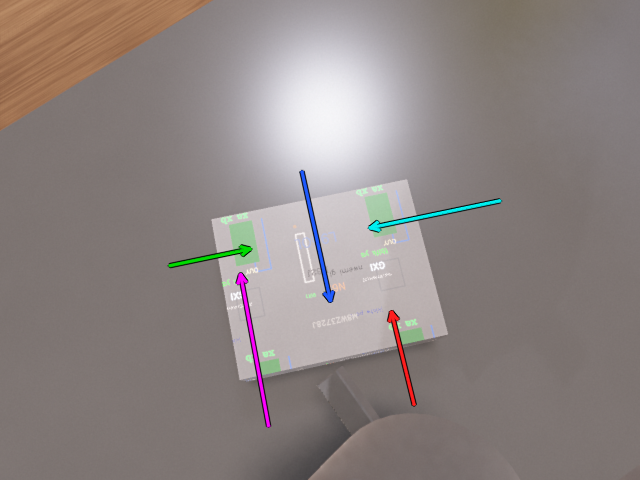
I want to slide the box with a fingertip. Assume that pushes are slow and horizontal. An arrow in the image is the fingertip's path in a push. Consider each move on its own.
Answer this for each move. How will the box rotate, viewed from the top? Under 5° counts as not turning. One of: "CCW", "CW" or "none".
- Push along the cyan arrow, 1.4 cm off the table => CCW
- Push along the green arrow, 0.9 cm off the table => CW
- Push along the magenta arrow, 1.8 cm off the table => CW
